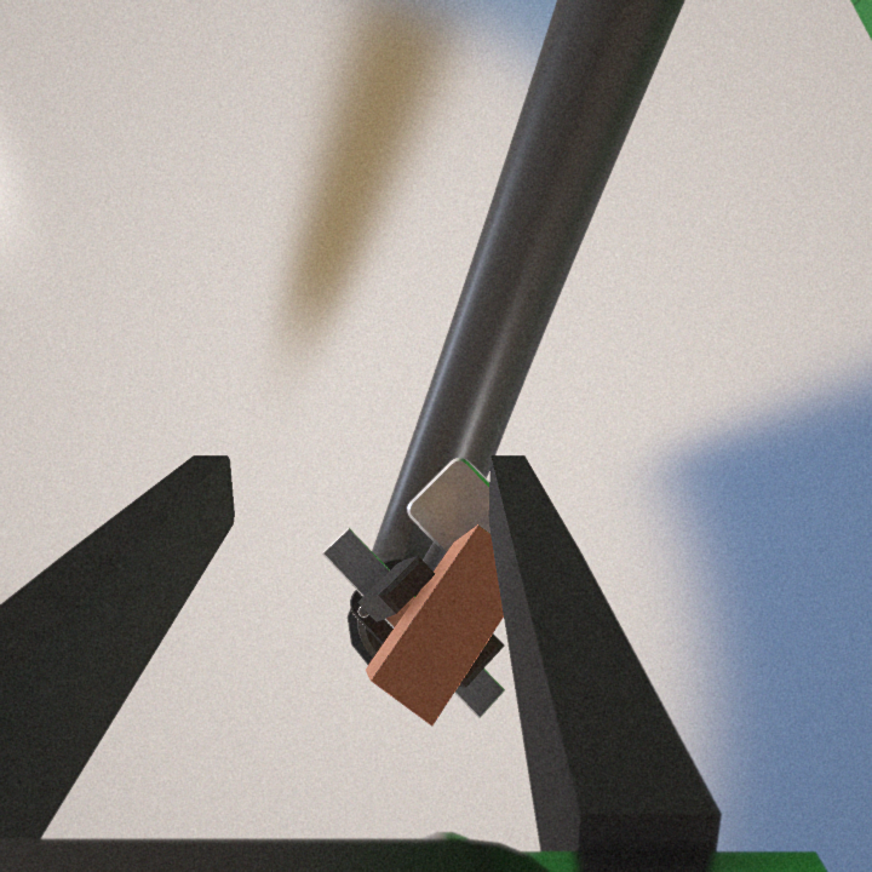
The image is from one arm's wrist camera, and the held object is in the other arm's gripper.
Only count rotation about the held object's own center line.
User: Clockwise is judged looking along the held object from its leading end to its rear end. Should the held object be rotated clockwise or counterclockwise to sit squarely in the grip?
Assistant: Clockwise

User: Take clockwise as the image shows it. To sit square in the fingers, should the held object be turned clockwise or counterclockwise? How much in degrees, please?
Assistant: Clockwise, 10°
